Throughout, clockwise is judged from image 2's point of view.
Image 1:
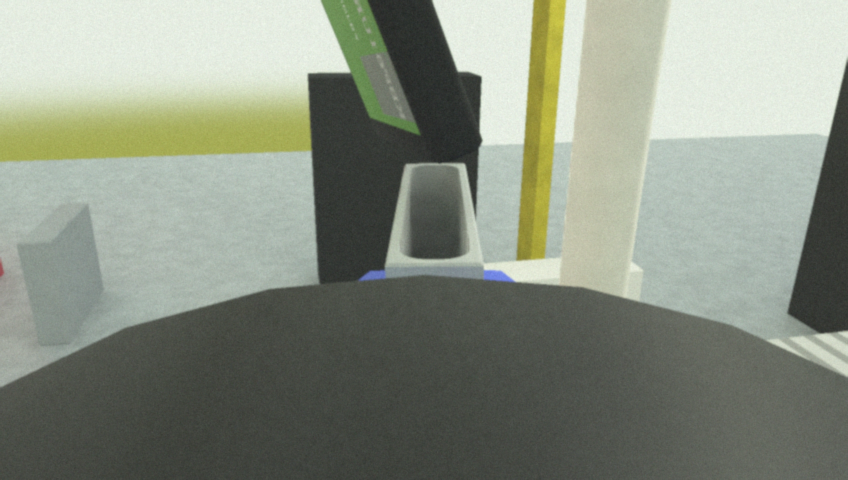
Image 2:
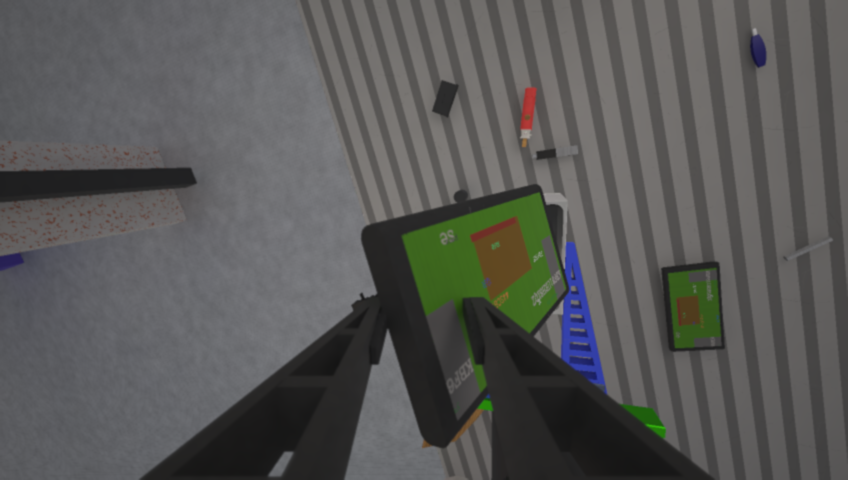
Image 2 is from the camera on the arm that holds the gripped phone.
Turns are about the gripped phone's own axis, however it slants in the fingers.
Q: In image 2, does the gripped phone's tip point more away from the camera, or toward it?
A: away

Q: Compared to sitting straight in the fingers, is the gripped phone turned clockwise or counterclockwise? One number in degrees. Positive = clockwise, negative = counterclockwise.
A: -21
